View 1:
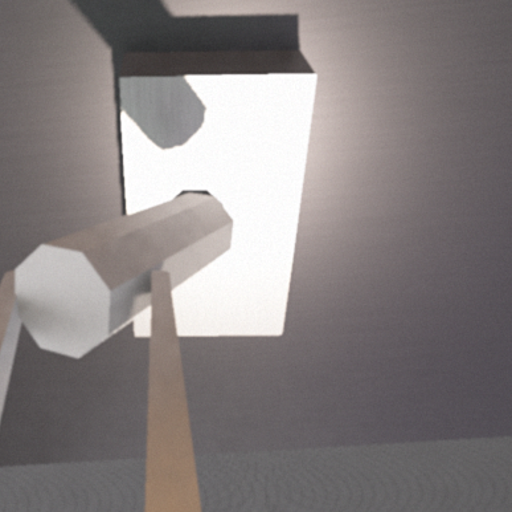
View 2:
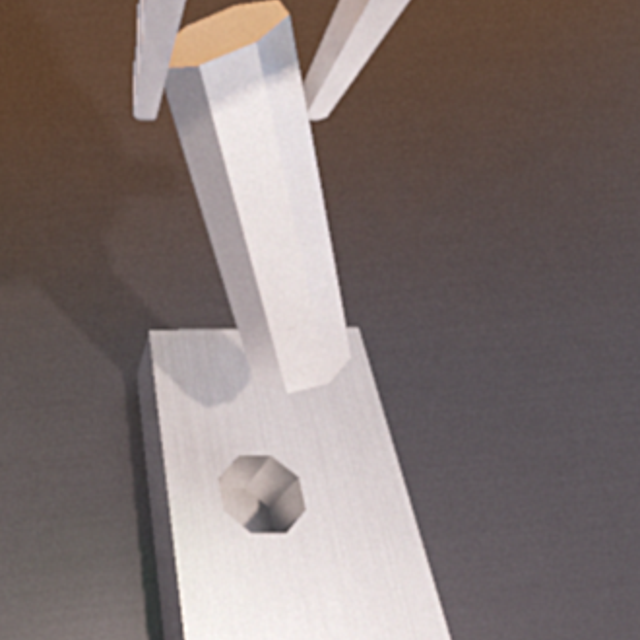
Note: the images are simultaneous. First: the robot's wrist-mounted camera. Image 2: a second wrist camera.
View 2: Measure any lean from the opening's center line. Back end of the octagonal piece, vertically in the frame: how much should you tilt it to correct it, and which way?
19°, down

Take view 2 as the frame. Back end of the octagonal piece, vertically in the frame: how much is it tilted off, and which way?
19°, up

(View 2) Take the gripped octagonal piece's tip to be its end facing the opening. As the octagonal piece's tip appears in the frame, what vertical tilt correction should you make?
Tip tilted up

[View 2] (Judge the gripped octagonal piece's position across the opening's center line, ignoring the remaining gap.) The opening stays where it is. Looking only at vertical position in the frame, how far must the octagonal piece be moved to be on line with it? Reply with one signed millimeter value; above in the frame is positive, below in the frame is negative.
-18 mm

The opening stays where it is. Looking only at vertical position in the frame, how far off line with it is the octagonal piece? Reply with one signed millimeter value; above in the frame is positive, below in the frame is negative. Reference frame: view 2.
+18 mm

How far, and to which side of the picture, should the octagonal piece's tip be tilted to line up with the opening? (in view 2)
24° to the left

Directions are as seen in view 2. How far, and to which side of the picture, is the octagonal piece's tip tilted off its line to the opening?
24° to the right

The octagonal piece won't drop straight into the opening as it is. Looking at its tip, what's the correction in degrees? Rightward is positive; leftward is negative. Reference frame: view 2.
-24°
